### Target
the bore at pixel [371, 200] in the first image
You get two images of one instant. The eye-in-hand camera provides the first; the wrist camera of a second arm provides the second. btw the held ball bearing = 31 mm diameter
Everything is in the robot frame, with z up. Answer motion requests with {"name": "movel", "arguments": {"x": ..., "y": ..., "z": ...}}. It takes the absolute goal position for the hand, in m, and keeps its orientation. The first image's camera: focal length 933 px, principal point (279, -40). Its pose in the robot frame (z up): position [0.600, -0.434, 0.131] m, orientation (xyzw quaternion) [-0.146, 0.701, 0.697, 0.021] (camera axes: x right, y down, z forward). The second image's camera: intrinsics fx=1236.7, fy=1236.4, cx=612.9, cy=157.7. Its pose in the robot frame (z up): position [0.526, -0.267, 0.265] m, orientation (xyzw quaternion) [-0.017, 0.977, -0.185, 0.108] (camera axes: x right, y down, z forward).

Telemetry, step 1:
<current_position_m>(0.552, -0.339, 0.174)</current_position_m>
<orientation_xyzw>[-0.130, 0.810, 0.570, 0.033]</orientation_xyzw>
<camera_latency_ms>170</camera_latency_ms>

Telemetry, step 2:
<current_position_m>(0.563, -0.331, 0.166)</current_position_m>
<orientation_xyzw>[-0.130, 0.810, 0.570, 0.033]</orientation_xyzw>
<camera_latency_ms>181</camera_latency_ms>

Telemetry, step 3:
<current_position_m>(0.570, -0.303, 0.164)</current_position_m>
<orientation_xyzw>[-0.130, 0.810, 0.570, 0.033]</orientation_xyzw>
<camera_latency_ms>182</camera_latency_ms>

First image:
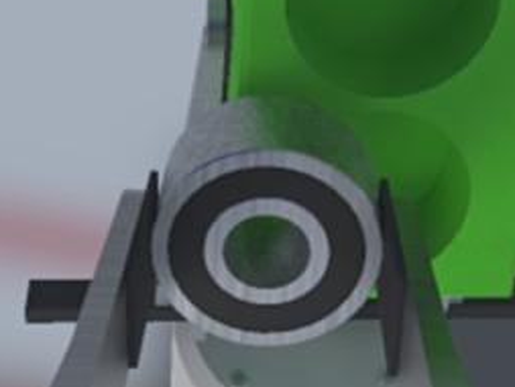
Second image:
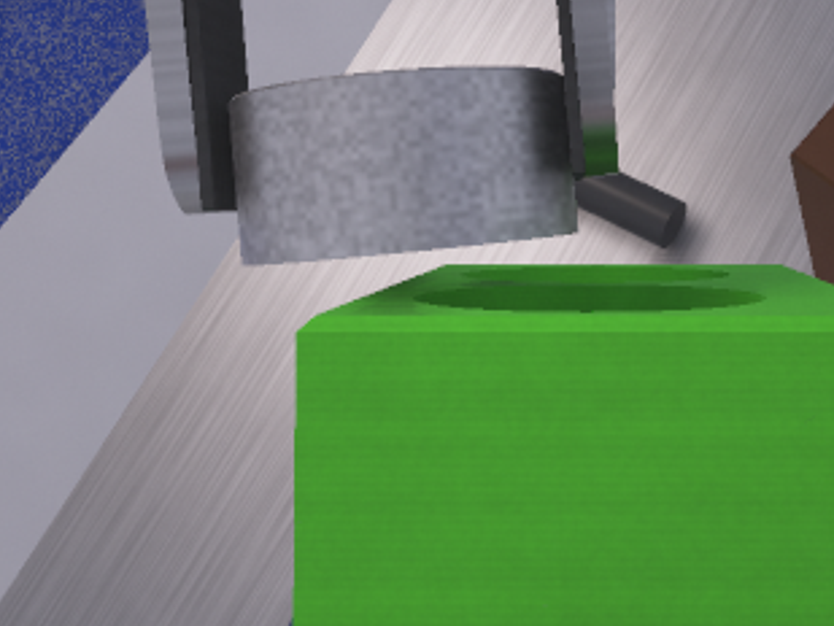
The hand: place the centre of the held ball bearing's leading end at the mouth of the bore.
{"name": "movel", "arguments": {"x": 0.553, "y": -0.299, "z": 0.164}}
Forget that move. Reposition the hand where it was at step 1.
{"name": "movel", "arguments": {"x": 0.552, "y": -0.339, "z": 0.174}}
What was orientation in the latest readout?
[-0.130, 0.810, 0.570, 0.033]
